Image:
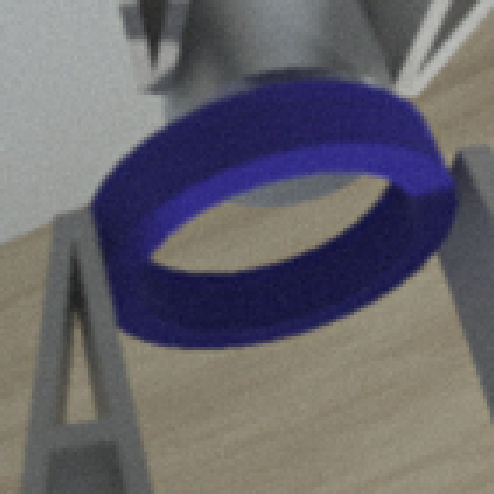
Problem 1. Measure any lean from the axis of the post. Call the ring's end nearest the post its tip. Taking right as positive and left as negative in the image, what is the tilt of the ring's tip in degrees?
-7.6°

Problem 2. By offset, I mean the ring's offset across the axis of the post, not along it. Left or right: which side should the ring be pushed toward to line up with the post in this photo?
right

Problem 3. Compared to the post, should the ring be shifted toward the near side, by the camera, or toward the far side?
Toward the far side, 3.2 mm.
